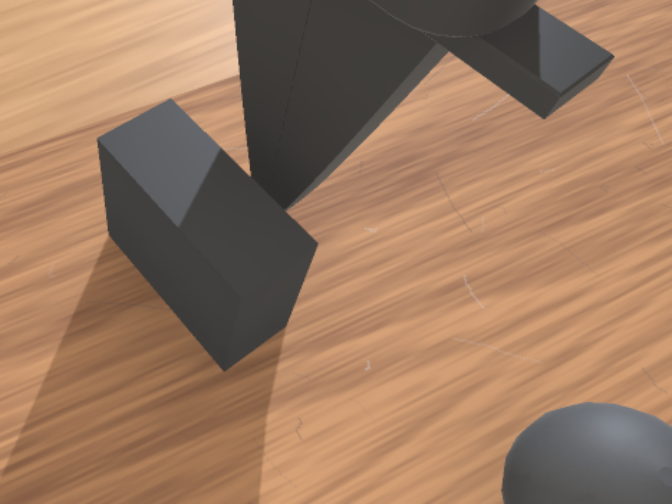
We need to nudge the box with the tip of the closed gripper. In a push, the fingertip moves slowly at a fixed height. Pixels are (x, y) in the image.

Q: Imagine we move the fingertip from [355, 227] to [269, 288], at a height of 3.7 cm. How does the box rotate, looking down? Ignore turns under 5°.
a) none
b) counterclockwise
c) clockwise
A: c
